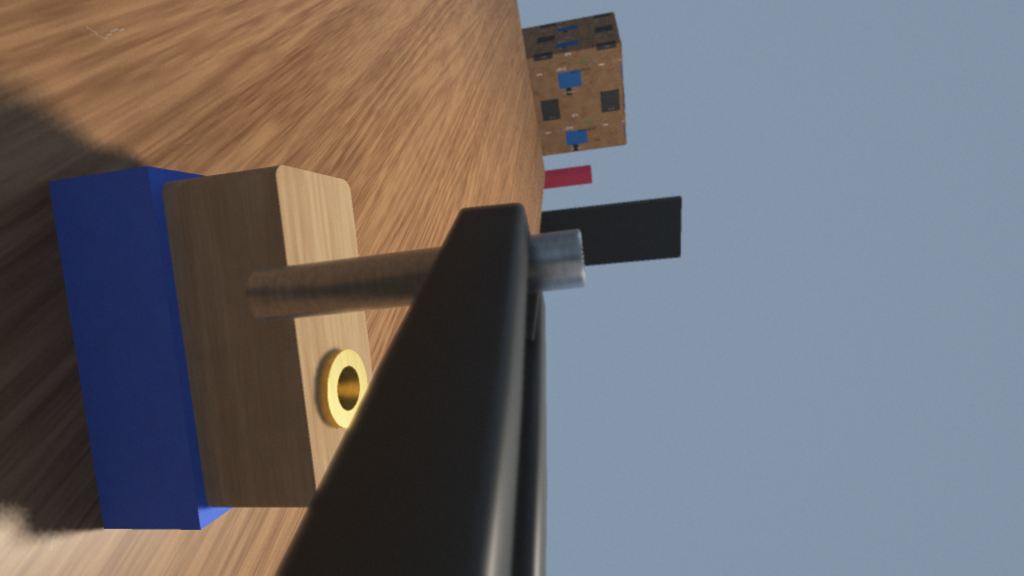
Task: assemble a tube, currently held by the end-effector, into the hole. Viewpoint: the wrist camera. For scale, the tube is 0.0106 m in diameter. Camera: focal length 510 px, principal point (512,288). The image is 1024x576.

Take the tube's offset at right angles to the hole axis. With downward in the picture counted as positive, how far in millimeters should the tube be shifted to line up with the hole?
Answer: +22.4 mm
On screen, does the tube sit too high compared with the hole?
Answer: Yes
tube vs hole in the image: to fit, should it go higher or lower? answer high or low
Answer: low
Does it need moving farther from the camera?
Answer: Yes.
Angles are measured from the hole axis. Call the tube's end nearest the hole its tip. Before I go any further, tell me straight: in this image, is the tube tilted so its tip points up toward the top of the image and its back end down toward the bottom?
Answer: No
